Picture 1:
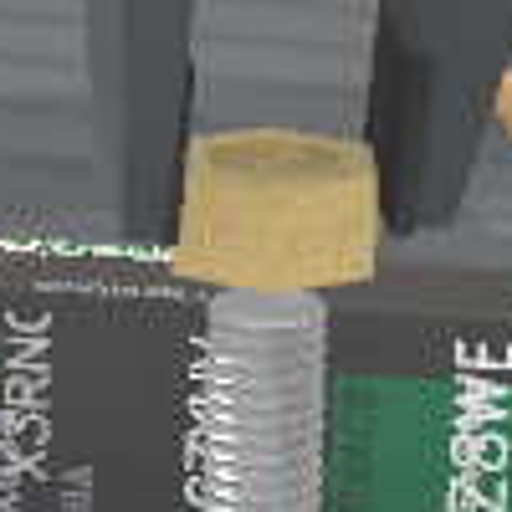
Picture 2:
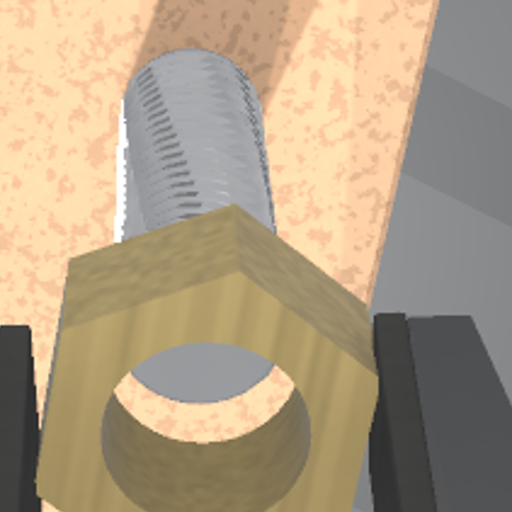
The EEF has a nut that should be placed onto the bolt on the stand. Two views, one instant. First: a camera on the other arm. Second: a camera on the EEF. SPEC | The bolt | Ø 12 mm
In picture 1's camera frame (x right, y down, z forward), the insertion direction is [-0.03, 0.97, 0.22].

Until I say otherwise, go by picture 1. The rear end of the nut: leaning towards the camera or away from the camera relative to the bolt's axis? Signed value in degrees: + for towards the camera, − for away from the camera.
0
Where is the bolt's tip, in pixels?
[267, 302]
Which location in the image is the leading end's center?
[270, 259]
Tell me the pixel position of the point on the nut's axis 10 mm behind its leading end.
[273, 159]
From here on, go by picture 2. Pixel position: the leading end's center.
[203, 356]
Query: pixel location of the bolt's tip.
[200, 329]
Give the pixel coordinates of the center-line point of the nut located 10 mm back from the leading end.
[205, 435]
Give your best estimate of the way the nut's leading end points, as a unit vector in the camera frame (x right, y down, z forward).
[-0.02, -0.35, 0.94]
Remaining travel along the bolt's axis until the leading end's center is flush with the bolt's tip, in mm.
4.2 mm
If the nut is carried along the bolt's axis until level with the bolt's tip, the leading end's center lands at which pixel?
[202, 326]
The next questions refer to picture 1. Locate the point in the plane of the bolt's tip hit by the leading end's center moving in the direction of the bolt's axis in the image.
[268, 301]
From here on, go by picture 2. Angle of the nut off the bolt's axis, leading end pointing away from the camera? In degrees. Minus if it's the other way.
0
